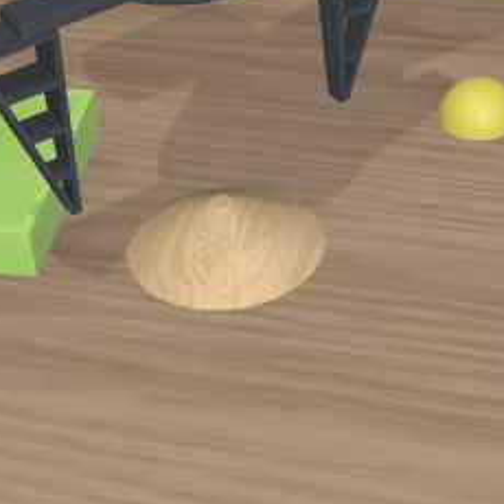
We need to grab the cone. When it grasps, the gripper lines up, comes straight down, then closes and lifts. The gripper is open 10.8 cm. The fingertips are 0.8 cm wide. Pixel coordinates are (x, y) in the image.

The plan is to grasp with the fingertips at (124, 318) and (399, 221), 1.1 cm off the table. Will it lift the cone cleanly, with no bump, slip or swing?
No.
